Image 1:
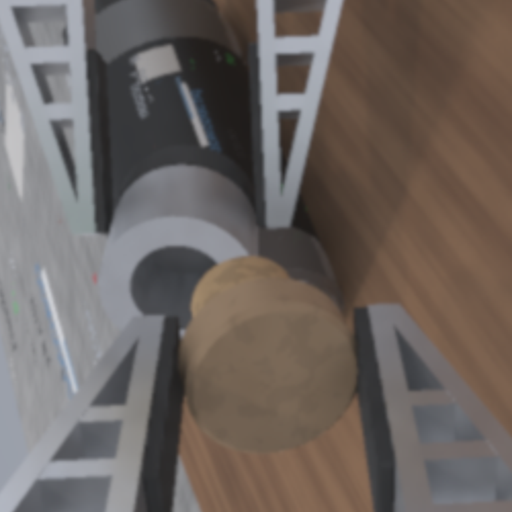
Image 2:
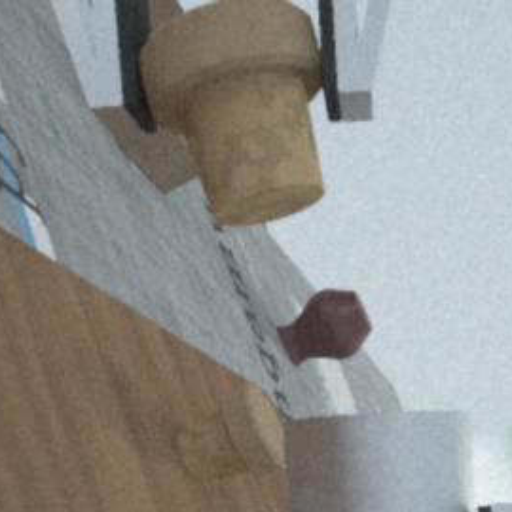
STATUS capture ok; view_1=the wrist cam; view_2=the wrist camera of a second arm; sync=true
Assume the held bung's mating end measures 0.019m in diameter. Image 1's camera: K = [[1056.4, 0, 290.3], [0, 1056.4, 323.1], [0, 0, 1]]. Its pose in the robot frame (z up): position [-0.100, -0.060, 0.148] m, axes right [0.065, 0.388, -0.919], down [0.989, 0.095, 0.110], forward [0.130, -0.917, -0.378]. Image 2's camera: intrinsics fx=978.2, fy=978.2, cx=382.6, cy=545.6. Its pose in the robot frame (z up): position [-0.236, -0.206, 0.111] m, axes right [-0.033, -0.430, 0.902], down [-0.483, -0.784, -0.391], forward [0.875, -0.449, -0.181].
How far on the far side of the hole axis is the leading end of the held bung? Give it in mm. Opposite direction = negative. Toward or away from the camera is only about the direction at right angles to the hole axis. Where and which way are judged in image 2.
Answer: -13.8

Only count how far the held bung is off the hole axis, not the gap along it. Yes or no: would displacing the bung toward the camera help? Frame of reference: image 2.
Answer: No

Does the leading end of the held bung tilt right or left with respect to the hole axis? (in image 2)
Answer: right

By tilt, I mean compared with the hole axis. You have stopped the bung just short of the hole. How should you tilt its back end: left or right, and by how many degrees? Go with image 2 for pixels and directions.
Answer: Right, 12°

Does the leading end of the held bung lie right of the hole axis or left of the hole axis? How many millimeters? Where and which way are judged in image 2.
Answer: left, 14.9 mm
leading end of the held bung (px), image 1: (243, 302)
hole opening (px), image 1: (178, 288)
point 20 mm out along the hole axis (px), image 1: (171, 342)
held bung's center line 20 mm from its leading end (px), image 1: (269, 367)
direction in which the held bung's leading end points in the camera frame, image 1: [-0.23, -0.50, 0.84]
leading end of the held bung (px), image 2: (269, 206)
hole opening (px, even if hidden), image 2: (376, 417)
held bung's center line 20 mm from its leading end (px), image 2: (233, 73)
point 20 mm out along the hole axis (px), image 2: (369, 296)
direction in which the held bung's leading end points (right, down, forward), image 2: [0.26, 0.96, 0.08]
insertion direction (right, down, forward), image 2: [0.06, 0.99, 0.08]
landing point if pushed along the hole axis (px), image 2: (283, 418)
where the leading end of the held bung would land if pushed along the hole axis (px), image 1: (245, 218)

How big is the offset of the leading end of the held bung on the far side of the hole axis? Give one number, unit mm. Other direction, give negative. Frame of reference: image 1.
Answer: -16.5

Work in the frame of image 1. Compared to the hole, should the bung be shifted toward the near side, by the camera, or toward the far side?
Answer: Toward the far side, 16.5 mm.
